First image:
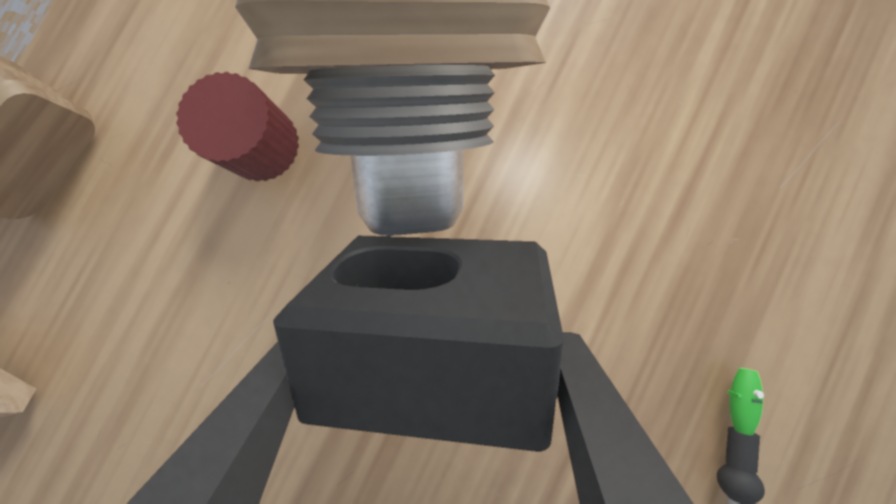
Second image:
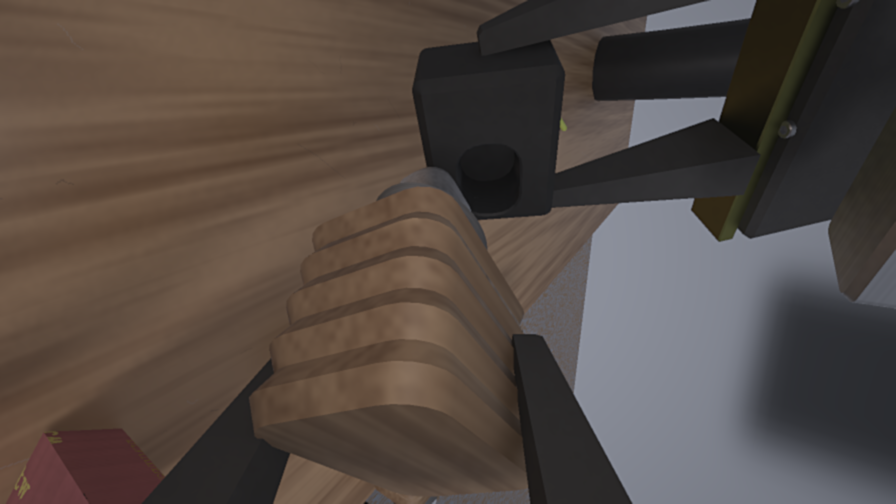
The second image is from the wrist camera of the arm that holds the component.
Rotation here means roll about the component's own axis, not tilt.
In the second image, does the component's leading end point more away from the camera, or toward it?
Away
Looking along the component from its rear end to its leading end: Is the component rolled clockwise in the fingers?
No
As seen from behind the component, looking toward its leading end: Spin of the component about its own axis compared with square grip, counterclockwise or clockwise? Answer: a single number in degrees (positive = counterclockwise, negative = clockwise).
+25
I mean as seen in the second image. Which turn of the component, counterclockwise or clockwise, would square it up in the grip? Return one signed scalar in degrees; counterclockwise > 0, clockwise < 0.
-25
